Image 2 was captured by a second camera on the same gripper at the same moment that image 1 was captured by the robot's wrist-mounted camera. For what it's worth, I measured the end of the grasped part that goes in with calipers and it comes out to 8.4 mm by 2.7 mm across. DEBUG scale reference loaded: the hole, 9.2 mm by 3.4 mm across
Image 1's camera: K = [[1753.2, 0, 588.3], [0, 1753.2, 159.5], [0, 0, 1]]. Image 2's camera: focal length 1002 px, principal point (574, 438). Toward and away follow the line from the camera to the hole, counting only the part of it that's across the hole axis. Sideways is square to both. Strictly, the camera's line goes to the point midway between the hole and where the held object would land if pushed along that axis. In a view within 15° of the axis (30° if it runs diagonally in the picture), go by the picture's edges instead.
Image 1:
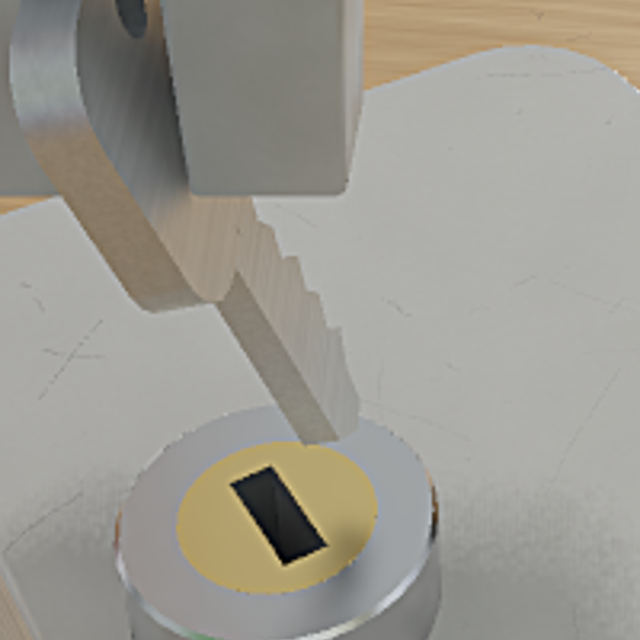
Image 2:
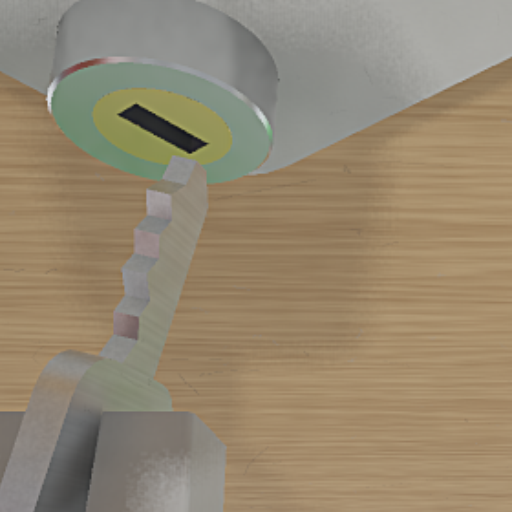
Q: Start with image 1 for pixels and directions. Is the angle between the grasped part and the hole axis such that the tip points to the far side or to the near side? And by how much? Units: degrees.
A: far side, 5.4°

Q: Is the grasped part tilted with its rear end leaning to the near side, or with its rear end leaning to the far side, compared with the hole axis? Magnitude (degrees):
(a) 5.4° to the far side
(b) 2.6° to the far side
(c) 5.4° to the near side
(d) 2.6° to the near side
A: c

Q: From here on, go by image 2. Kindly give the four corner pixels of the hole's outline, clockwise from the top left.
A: (116, 114), (135, 102), (209, 143), (189, 153)

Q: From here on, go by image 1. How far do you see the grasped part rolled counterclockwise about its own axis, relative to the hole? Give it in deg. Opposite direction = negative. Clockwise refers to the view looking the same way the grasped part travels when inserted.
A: -33.8

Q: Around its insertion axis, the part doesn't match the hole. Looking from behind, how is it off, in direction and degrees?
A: Clockwise by 33.8°

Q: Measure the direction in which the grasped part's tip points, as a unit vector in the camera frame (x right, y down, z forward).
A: [0.24, 0.67, 0.70]

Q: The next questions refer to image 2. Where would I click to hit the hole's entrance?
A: (164, 129)

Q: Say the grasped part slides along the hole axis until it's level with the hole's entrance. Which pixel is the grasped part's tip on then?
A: (195, 109)

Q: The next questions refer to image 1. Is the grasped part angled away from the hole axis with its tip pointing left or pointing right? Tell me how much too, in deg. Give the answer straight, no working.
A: right, 16.7°

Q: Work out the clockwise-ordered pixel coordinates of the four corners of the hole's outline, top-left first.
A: (229, 483), (271, 465), (328, 546), (284, 567)

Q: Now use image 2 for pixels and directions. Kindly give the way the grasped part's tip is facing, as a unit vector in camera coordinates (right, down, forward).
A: [0.24, -0.96, 0.15]

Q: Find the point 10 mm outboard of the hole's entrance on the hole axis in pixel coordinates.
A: (154, 208)

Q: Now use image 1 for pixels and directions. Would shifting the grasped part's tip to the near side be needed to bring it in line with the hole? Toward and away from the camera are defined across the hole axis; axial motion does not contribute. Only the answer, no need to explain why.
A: yes

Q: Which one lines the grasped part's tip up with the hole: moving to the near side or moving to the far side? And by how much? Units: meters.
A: near side, 0.0024 m

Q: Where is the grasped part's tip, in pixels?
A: (341, 418)

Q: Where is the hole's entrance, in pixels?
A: (277, 514)

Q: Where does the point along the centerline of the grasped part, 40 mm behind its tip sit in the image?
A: (99, 9)

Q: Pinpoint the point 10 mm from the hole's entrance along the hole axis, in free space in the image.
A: (265, 417)

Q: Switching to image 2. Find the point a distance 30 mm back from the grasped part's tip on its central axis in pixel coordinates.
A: (101, 434)

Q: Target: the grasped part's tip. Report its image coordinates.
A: (189, 163)

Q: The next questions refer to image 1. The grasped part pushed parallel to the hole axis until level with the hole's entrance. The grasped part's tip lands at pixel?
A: (347, 481)
